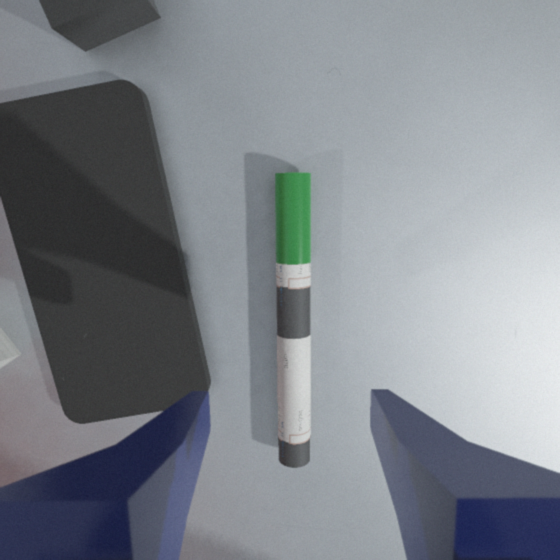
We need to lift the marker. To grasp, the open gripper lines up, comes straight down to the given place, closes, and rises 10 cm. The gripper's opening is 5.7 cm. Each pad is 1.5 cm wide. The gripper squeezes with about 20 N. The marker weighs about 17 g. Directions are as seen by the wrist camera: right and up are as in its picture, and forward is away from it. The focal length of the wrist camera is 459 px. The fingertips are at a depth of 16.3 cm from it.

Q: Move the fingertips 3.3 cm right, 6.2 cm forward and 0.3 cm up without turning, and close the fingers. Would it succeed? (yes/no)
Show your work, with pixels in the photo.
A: Open fingertips: (296, 367) and (413, 365)
Their height above the table: 0.5 cm
Way in: a finger hits the marker at (294, 388).
Answer: no

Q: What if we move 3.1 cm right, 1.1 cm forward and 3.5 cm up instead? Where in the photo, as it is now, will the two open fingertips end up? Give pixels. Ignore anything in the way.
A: (296, 309) and (447, 307)

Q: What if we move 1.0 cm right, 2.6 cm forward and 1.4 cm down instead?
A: (242, 424) and (380, 423)

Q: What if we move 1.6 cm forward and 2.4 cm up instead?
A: (216, 336) and (362, 334)

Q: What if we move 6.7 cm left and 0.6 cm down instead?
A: (23, 426) and (182, 425)

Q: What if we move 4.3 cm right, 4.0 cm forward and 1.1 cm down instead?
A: (320, 409) and (449, 408)

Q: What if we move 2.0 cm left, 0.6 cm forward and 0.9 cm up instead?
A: (157, 380) and (311, 378)

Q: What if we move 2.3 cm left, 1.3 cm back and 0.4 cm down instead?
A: (133, 433) and (307, 431)
